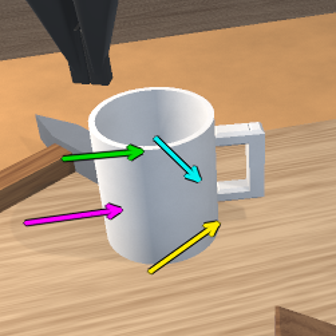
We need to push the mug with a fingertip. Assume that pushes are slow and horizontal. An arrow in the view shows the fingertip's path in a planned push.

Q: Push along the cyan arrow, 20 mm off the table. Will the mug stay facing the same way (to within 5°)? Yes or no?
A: No
